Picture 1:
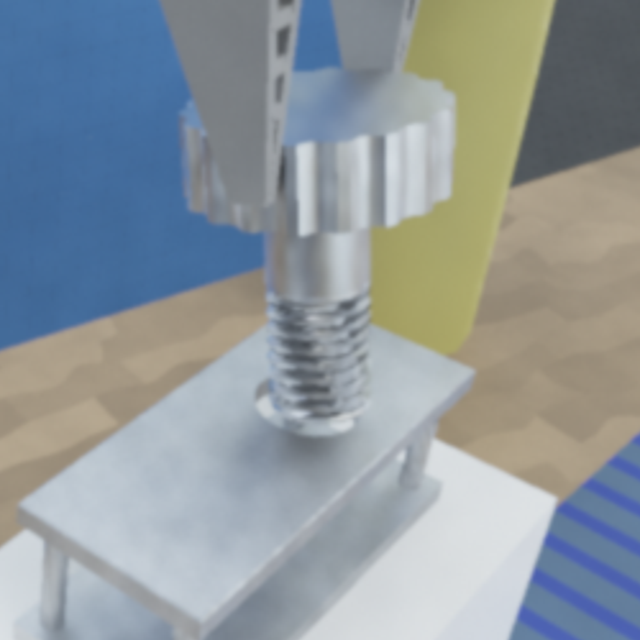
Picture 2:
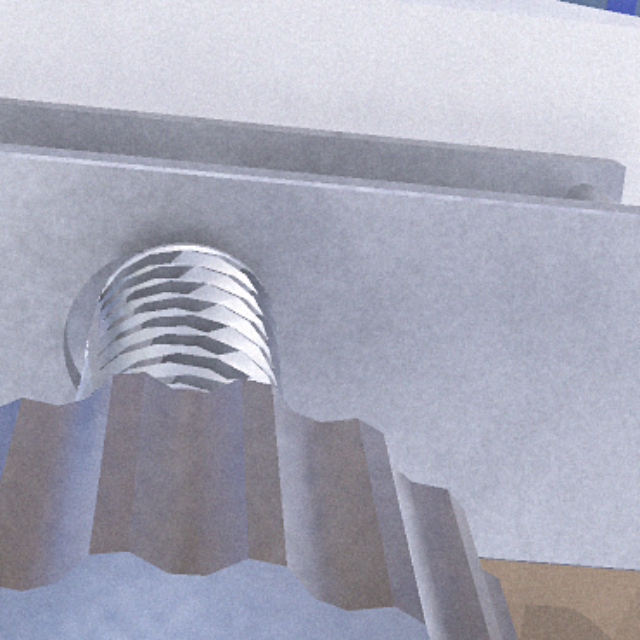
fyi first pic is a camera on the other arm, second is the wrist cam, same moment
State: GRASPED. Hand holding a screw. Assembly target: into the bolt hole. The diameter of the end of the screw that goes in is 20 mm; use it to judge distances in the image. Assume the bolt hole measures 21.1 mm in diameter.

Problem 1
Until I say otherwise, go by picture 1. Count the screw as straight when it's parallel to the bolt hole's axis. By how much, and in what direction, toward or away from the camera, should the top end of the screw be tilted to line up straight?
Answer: 7° toward the camera
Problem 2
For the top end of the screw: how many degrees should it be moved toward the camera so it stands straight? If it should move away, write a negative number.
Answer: +7°
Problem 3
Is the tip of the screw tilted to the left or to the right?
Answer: The tip is tilted to the right.
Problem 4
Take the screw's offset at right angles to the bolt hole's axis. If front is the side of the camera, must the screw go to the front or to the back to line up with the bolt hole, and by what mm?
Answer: To the back, 3.7 mm.
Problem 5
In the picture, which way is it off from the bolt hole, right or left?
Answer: right
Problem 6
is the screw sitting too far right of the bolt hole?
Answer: yes
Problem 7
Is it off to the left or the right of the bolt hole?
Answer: right
